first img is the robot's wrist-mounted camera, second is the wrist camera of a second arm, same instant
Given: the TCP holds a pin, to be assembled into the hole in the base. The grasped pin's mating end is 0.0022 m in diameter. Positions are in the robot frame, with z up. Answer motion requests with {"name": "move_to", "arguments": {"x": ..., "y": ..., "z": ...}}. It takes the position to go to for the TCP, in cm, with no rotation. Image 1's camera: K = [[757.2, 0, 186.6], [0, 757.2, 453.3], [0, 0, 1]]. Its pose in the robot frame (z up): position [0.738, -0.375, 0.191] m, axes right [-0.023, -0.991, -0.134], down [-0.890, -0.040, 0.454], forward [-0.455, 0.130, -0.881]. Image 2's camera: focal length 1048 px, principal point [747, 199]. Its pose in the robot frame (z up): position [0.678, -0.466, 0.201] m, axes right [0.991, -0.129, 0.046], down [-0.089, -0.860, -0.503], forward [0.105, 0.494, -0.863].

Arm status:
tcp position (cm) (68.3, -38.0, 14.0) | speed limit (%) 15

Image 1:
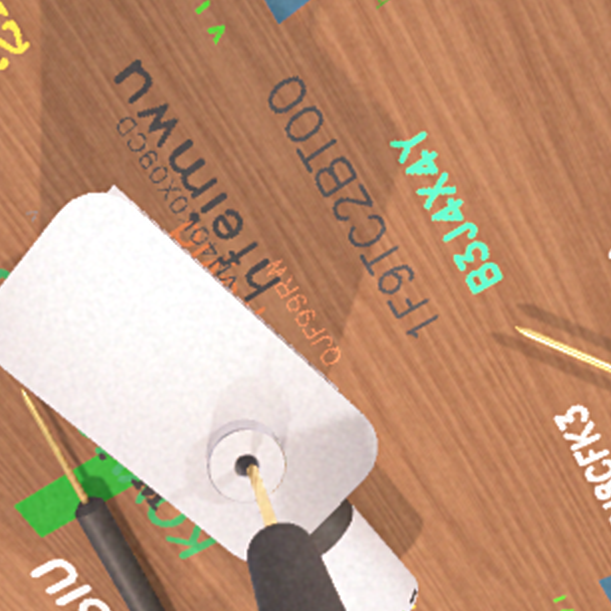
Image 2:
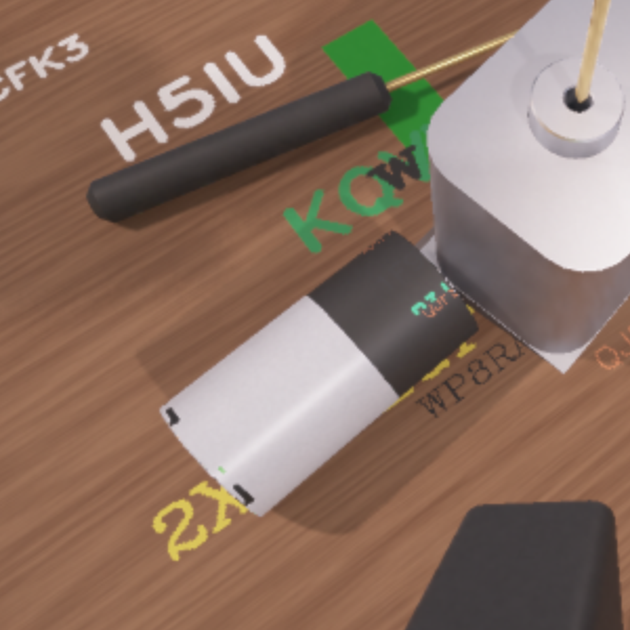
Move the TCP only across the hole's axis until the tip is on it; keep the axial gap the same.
{"name": "move_to", "arguments": {"x": 68.3, "y": -37.9, "z": 14.0}}
